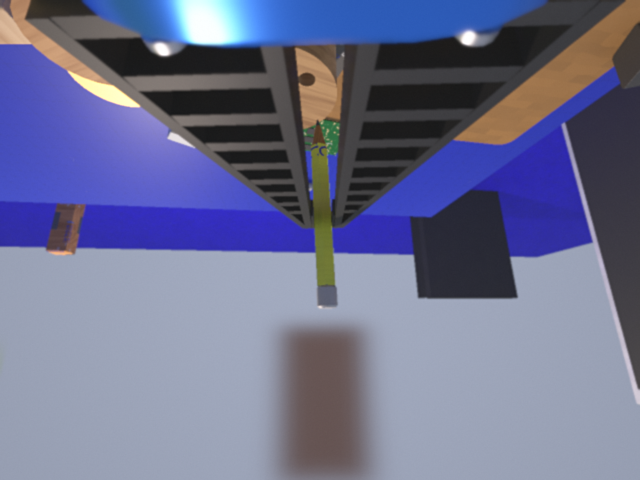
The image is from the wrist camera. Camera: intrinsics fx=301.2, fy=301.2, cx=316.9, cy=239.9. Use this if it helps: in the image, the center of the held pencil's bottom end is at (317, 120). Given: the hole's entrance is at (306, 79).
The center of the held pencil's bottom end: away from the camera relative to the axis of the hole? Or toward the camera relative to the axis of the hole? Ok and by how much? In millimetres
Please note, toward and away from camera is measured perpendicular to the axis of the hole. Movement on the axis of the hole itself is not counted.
toward, 1 mm

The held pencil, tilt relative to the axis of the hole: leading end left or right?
left

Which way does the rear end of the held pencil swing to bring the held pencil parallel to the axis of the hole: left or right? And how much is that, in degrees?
left, 2°

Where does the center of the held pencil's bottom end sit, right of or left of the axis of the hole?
right

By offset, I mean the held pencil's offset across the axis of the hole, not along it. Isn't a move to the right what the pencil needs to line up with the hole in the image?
No

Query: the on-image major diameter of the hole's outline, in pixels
18 px

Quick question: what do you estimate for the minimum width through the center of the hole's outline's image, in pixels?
14 px

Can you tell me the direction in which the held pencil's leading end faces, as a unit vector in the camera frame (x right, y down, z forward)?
[-0.05, -0.96, 0.27]

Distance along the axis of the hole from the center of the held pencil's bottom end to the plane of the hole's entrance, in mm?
29 mm

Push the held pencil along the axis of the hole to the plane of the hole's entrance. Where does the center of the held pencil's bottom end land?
(317, 78)

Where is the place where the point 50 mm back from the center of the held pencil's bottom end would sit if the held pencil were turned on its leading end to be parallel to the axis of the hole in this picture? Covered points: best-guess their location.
(318, 201)

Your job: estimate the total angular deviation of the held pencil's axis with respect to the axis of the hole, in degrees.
2°
